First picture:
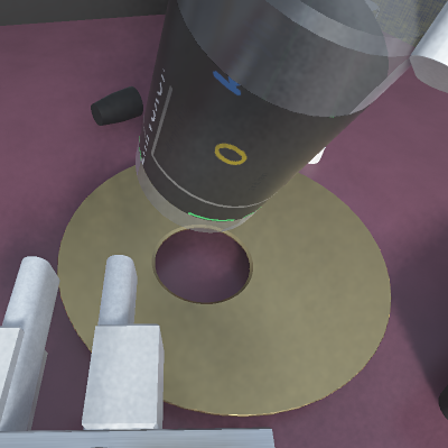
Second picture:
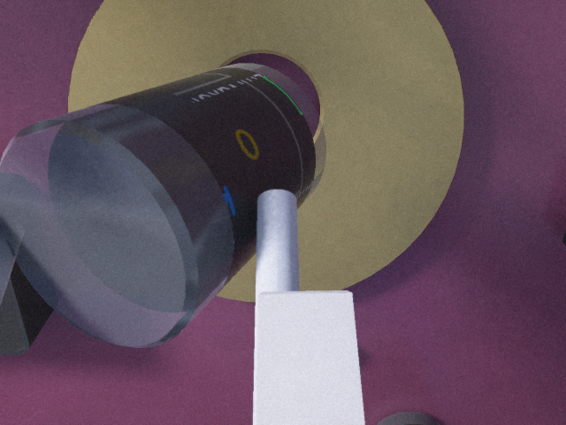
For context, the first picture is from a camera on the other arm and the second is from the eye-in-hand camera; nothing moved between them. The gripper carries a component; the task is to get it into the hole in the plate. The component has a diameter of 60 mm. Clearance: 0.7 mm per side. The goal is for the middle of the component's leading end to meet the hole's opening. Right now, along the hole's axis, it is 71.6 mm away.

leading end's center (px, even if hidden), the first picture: (200, 172)
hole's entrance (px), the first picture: (202, 260)
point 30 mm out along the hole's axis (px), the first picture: (207, 227)
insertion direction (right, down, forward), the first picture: [-0.04, 0.60, 0.80]
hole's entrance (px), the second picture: (262, 113)
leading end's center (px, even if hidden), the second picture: (255, 142)
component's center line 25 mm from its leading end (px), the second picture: (222, 162)
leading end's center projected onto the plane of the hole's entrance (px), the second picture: (261, 94)
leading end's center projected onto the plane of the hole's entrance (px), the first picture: (191, 268)

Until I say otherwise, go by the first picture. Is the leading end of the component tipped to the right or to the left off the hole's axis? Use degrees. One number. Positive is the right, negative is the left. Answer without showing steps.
-15

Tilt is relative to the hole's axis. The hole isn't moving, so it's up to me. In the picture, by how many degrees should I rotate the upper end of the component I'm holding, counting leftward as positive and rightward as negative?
15°

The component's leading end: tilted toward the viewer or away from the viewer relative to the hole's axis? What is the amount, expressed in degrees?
away, 19°

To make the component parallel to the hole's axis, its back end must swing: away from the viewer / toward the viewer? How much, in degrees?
away, 19°

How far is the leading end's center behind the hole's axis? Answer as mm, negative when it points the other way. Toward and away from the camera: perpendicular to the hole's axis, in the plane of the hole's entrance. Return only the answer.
-8

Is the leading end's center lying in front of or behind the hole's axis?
in front

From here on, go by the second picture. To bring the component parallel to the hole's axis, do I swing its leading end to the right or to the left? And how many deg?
left, 24°

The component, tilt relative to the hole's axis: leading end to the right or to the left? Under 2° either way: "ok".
right
